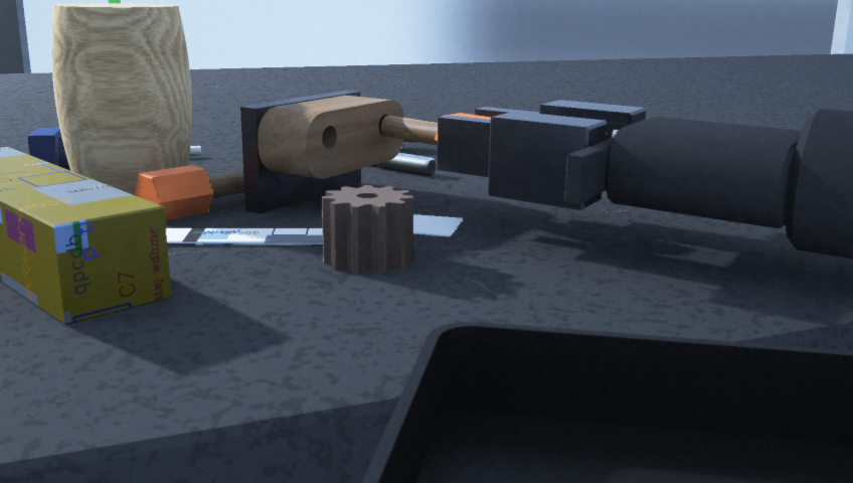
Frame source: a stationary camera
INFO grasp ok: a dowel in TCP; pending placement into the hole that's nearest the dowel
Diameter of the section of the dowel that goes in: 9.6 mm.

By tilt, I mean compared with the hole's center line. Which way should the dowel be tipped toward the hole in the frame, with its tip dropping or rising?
dropping

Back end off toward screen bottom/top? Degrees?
Toward screen bottom, 2°

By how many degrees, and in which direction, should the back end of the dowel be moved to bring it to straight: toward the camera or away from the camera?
8°, away from the camera
